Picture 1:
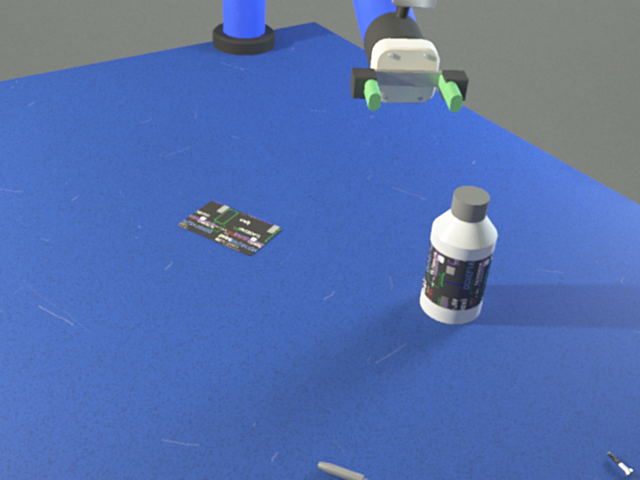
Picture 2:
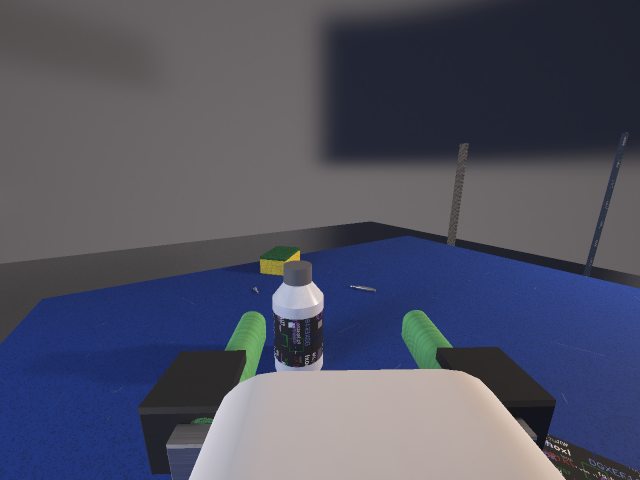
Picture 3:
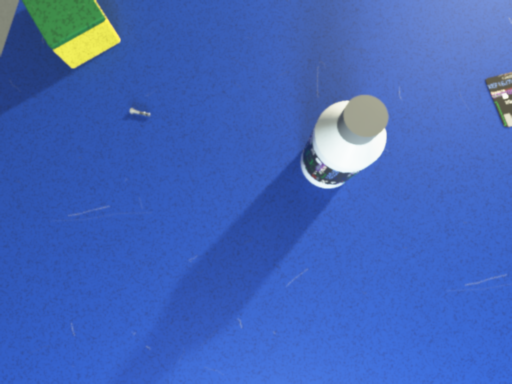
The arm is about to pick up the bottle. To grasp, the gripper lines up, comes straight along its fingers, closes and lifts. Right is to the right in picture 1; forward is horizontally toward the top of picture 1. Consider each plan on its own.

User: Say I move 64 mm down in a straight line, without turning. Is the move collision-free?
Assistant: Yes

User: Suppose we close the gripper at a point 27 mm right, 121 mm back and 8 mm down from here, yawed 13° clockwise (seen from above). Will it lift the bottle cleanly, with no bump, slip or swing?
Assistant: No.

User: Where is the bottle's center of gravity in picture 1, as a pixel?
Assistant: (458, 260)

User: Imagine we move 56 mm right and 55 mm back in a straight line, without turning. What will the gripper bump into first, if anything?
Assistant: Nothing

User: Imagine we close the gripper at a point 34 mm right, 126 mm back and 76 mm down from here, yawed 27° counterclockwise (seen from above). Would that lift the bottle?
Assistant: Yes.

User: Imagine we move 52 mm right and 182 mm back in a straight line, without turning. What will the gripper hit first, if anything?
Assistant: The bottle

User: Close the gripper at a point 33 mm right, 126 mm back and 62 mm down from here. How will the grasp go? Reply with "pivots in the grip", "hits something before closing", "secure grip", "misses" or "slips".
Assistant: secure grip

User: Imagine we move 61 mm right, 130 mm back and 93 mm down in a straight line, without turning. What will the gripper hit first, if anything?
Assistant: The bottle
